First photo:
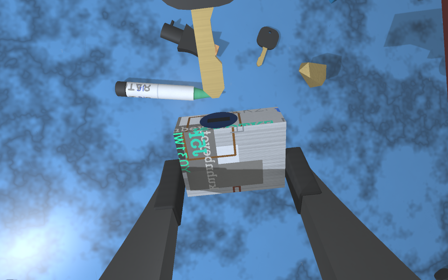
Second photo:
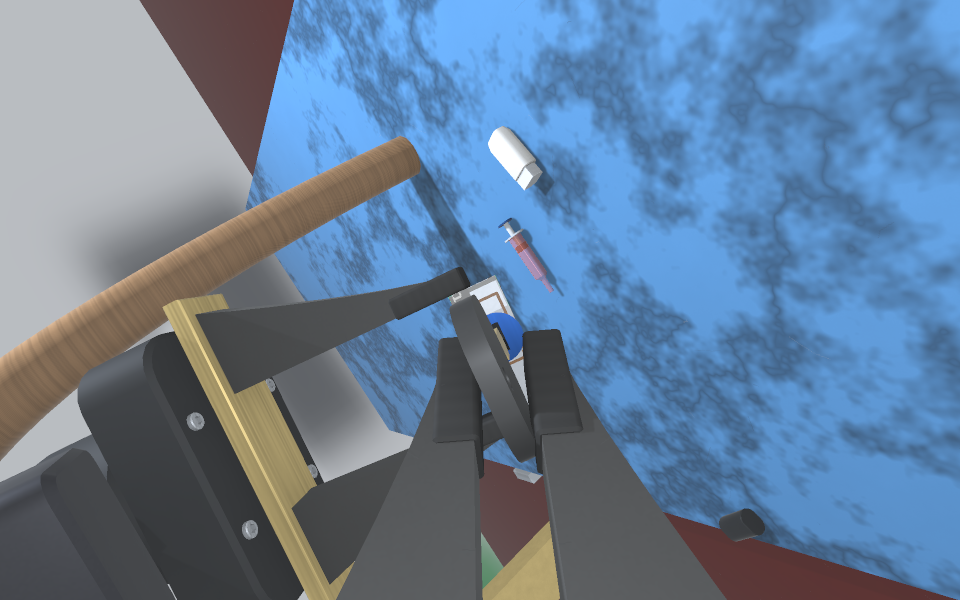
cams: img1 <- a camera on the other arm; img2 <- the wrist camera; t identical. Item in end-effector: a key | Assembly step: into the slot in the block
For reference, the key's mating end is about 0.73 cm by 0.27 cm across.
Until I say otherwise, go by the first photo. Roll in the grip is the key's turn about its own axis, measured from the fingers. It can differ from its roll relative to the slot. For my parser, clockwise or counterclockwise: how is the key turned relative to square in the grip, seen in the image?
counterclockwise

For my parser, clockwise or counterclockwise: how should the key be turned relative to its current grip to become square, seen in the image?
clockwise
